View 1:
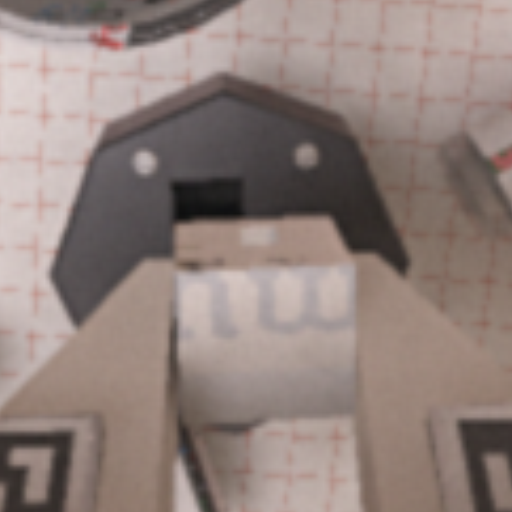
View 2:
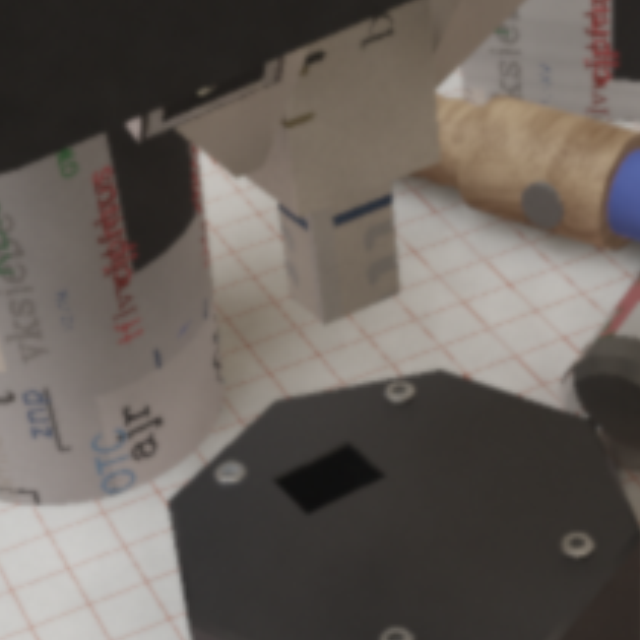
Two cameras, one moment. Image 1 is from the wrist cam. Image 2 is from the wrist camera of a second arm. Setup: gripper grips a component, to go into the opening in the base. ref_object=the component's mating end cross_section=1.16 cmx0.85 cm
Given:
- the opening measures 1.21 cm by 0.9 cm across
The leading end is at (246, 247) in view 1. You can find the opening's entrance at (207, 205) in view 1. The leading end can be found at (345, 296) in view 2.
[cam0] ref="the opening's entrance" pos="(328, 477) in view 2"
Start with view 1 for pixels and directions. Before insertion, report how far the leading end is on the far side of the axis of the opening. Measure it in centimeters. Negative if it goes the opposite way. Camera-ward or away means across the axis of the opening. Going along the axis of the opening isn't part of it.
-0.07
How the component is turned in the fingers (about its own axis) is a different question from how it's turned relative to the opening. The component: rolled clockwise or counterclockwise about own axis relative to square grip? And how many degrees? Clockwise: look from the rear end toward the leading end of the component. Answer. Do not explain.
0°
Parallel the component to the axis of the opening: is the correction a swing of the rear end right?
No
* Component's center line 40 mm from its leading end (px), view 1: (266, 339)
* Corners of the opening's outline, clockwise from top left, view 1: (171, 182), (241, 179), (243, 228), (174, 231)
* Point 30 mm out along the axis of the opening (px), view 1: (205, 259)
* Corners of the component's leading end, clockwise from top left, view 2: (292, 298), (364, 268), (398, 294), (325, 325)
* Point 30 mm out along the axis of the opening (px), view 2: (304, 296)
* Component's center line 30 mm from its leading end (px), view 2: (322, 83)
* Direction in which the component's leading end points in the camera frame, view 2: [0.09, 0.78, 0.62]
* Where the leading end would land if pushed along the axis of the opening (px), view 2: (364, 456)
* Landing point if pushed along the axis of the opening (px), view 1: (242, 200)
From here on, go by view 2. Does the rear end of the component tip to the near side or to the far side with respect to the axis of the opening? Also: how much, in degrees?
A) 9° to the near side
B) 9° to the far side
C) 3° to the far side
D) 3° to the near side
C
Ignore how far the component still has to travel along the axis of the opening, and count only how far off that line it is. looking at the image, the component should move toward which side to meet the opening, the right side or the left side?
the left side
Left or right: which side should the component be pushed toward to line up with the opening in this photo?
left
